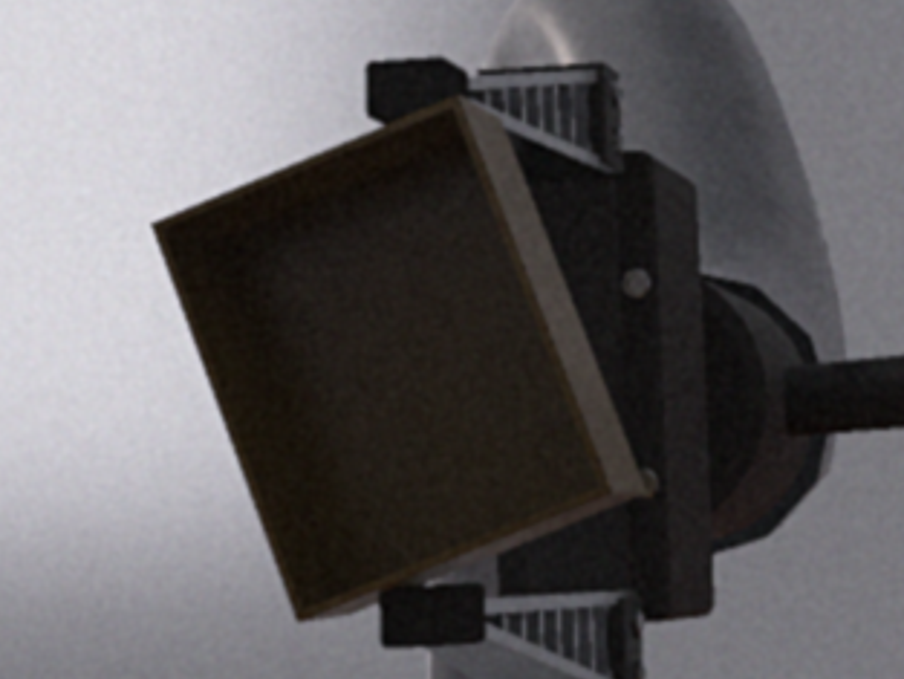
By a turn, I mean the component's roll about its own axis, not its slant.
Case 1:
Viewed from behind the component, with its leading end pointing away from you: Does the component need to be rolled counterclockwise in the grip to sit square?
Yes

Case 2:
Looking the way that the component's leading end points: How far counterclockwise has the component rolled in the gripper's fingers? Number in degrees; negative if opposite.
-19

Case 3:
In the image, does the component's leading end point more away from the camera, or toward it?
Toward

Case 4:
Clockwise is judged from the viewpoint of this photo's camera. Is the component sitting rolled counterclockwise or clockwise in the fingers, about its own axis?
Counterclockwise
